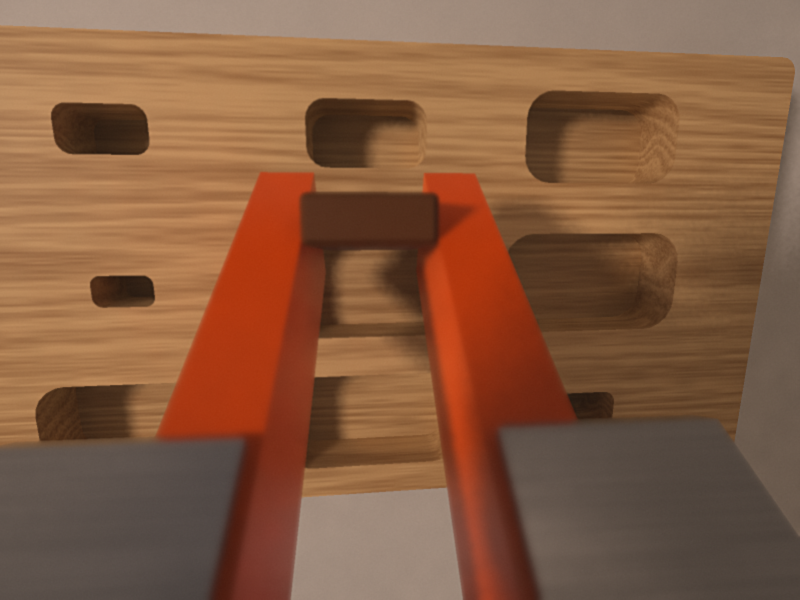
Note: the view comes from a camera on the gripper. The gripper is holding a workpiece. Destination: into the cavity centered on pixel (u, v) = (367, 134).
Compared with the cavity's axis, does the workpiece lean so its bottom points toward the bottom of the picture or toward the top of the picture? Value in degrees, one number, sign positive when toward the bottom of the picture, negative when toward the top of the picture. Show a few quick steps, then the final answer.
Bottom at (370,233)
30 mm back along its center line: (370,219)
If it were straight, that would be at (376,238)
The difference has a component of 19.2 px toward the top of the picture
At about 8.1 px/mm, that's 19.2 / 8.1 = 2.4 mm
Its rear end leans asin(2.4 / 30) = 5° that way, so its bottom points toward the bottom of the picture
Answer: +5

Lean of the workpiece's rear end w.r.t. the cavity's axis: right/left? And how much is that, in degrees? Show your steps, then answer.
Bottom at (370,233)
30 mm back along its center line: (370,219)
If it were straight, that would be at (376,238)
The difference has a component of 6.2 px left
At about 7.98 px/mm, that's 6.2 / 7.98 = 0.8 mm
Its rear end leans asin(0.8 / 30) = 2° that way, so its bottom points right
Answer: Left, 2 degrees

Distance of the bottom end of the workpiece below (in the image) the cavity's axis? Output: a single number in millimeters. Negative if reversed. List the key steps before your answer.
Bottom at (370,233), cavity at (367,134)
Gap along the axis ≈ 1.9 mm
Pushed straight in, it lands at (370,233)
Its miss has a component of 98.9 px toward the bottom of the picture
Scale that way ≈ 5.25 px/mm
Offset = 98.9 / 5.25 = 18.8 mm
Answer: +18.8

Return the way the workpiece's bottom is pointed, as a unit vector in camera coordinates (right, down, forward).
[-0.07, -0.11, 0.99]

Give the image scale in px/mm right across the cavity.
5.2

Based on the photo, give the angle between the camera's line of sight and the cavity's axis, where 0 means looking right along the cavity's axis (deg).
11 degrees

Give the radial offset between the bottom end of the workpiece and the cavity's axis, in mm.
18.8 mm
